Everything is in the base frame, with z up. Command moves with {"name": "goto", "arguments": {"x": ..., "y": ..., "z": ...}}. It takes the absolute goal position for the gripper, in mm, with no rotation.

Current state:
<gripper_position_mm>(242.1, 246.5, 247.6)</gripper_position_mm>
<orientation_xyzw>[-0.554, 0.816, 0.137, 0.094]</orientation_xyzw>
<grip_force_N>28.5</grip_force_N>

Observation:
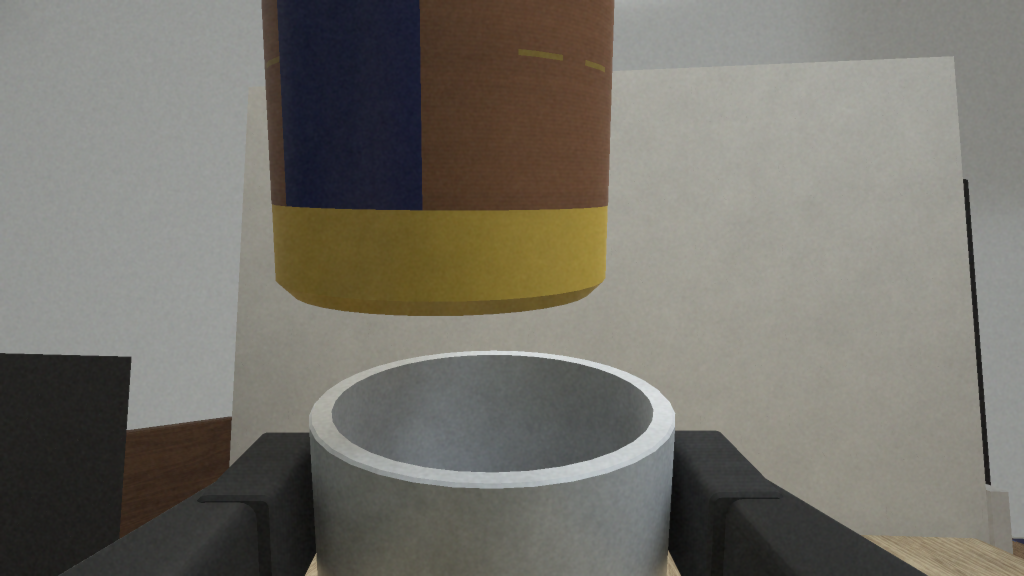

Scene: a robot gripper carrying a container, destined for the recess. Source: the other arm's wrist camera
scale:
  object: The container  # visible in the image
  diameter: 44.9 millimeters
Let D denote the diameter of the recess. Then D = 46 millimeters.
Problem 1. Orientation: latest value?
[-0.554, 0.816, 0.137, 0.094]
